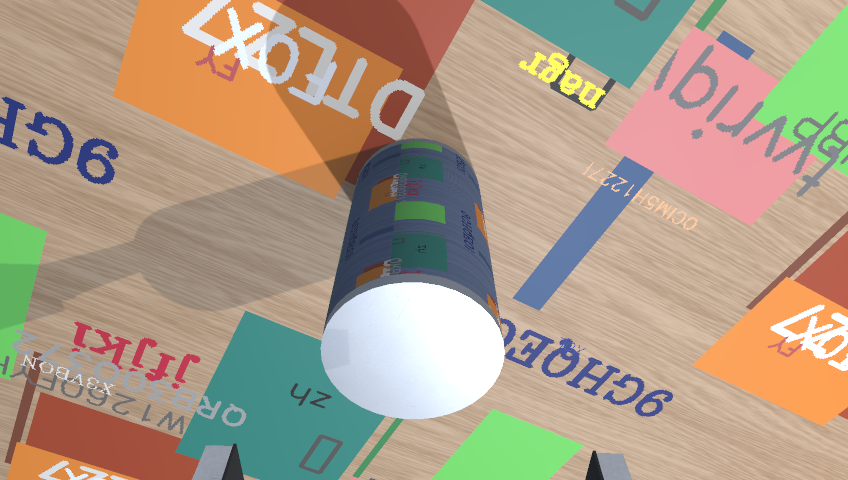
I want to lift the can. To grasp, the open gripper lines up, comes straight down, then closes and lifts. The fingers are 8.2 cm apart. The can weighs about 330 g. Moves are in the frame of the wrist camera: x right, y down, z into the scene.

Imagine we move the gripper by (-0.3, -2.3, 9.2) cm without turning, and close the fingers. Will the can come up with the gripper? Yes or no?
Yes

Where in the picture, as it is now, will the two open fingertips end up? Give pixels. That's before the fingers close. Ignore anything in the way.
(306, 317) and (516, 322)
